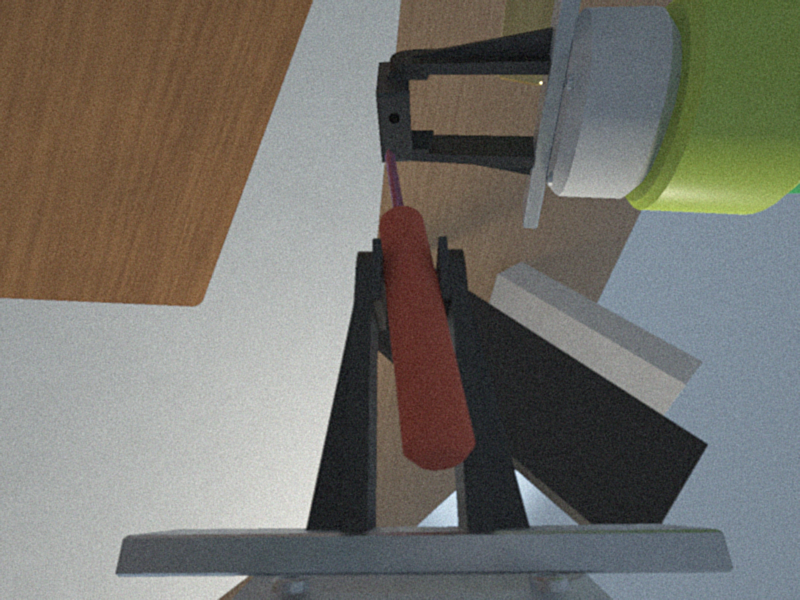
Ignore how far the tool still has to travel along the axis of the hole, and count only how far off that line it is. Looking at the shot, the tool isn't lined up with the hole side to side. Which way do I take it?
Right

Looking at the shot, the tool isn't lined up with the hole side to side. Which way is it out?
Left

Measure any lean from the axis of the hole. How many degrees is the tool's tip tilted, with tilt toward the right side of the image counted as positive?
-6°

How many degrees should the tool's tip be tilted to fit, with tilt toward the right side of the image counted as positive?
6°
